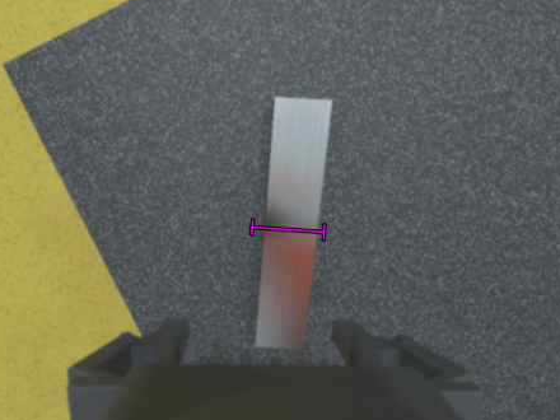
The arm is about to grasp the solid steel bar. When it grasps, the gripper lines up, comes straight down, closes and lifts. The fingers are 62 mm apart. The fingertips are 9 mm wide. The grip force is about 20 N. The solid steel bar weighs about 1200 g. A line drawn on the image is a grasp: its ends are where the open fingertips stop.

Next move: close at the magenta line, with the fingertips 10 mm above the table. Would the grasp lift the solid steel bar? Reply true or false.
true
